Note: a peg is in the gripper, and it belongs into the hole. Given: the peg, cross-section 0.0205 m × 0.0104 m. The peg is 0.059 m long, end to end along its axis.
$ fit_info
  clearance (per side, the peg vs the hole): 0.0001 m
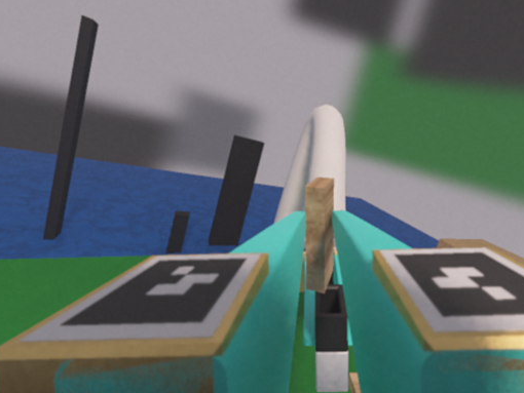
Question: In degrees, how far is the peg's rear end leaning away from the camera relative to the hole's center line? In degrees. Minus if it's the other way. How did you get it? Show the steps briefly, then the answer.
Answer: If it were straight, the peg would be seen about 58° from end-on
It's seen about 52° from end-on
Its rear end leans 58 - 52 = 6° towards the camera, so its leading end points away from the camera
=> -6

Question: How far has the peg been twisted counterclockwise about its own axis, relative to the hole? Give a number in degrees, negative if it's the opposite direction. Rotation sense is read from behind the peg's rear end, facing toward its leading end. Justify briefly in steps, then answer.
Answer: Across its leading end, its midline runs from (312, 277) to (329, 280)
Matched to the hole, that would run from (311, 278) to (329, 278)
So it's rolled about 17° clockwise
=> -17

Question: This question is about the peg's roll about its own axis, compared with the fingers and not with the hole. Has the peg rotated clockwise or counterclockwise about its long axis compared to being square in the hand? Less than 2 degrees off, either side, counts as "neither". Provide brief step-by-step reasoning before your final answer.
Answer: Across its leading end, its midline runs from (312, 277) to (329, 280)
Square in the fingers, that would run from (311, 278) to (329, 278)
So it's rolled about 17° clockwise
=> Clockwise

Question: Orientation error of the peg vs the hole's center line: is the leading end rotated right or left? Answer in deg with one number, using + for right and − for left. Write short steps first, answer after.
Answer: Leading end at (320, 278)
50 mm back along its center line: (320, 198)
If it were straight, that would be at (319, 195)
The difference has a component of 1.6 px right
At about 1.79 px/mm, that's 1.6 / 1.79 = 0.9 mm
Its rear end leans asin(0.9 / 50) = 1° that way, so its leading end points left
=> -1

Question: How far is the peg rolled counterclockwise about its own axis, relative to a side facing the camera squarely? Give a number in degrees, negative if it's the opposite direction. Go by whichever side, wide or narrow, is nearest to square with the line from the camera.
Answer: -16

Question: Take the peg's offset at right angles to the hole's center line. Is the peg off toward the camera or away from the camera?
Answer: away from the camera

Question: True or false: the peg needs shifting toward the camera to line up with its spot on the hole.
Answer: True
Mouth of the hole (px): (329, 298)
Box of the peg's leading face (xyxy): [306, 266, 333, 293]
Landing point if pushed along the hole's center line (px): (320, 296)
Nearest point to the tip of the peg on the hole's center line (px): (329, 281)
